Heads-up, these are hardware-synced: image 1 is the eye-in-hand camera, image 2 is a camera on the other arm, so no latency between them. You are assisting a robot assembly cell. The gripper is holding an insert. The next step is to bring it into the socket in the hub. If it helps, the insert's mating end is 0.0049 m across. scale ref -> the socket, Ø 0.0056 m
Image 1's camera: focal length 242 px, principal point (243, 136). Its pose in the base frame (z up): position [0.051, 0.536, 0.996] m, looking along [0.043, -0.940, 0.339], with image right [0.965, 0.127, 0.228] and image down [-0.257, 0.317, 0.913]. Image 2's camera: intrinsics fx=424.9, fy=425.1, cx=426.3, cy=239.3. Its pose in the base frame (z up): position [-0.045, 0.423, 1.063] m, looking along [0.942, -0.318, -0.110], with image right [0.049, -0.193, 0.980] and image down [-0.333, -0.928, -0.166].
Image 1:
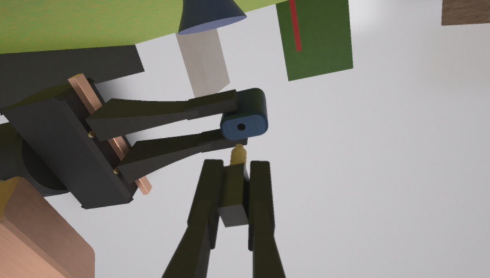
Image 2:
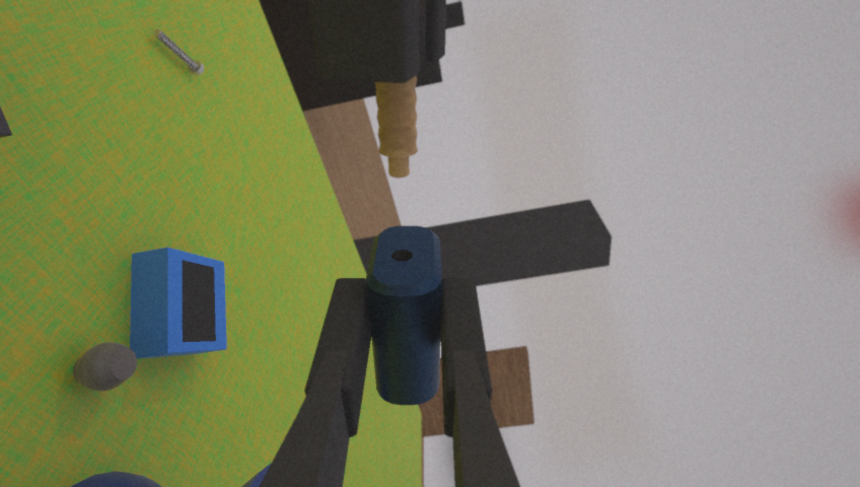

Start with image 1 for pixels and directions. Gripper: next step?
It's lined up and straight, so guide it straight in.
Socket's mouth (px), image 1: (241, 127)
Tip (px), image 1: (239, 147)
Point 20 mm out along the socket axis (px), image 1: (239, 144)
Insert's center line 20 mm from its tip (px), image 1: (237, 170)
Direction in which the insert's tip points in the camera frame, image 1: [0.04, -0.54, 0.84]
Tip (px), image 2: (399, 173)
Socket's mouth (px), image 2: (402, 255)
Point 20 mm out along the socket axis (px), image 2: (399, 185)
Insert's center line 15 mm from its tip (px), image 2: (396, 109)
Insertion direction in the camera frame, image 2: [0.00, 0.85, 0.53]
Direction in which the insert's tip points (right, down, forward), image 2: [0.00, 0.85, 0.53]
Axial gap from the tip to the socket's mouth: 23.0 mm
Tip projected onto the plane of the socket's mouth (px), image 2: (402, 255)
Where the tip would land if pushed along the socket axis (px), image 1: (241, 127)
